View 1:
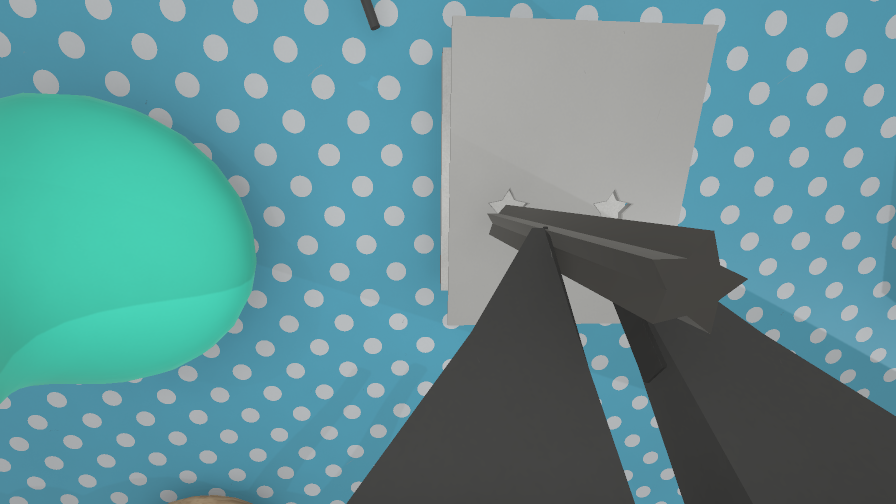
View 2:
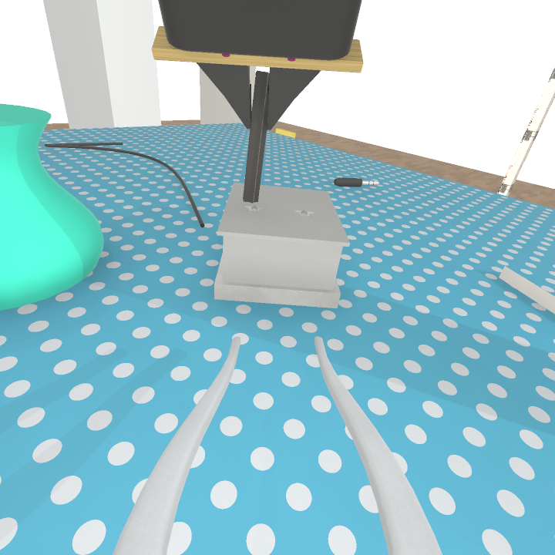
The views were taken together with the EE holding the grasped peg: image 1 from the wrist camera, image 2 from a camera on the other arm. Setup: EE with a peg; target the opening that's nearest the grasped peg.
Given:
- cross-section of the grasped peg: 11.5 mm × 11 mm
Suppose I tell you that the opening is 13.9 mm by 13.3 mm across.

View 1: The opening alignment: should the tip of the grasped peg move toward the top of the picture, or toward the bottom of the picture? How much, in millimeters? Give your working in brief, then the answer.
Leading end at (502,222), opening at (508,209)
Gap along the axis ≈ 6.4 mm
Pushed straight in, it lands at (498,218)
Its miss has a component of 8.8 px toward the bottom of the picture
Scale that way ≈ 2.77 px/mm
Offset = 8.8 / 2.77 = 3.2 mm
Answer: 3.2 mm up

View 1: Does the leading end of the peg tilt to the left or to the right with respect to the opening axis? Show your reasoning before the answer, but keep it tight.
Leading end at (502,222)
50 mm back along its center line: (566,243)
If it were straight, that would be at (552,271)
The difference has a component of 11.9 px to the right
At about 4.95 px/mm, that's 11.9 / 4.95 = 2.4 mm
Its rear end leans asin(2.4 / 50) = 3° that way, so its leading end points to the left
Answer: Left

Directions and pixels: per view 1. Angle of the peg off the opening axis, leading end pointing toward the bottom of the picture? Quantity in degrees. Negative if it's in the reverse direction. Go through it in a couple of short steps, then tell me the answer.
Leading end at (502,222)
50 mm back along its center line: (566,243)
If it were straight, that would be at (552,271)
The difference has a component of 27.1 px toward the top of the picture
At about 4.84 px/mm, that's 27.1 / 4.84 = 5.6 mm
Its rear end leans asin(5.6 / 50) = 6° that way, so its leading end points toward the bottom of the picture
Answer: 6

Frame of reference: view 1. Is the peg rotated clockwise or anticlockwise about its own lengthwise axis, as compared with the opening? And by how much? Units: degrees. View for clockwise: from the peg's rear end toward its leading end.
11 degrees clockwise
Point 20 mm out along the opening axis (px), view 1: (523,220)
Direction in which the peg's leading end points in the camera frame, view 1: [-0.10, -0.17, 0.98]
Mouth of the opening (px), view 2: (254,208)
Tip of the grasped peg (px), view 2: (249,201)
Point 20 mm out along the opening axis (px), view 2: (256,181)
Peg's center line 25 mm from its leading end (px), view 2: (253,165)
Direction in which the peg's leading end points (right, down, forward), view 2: [-0.15, 0.89, 0.43]
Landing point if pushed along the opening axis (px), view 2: (249,209)

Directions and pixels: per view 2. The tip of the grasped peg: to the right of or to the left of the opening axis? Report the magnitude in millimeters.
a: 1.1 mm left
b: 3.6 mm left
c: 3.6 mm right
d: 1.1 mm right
b

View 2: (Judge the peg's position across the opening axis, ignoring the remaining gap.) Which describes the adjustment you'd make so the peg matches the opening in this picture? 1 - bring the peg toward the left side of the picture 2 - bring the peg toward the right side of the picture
2
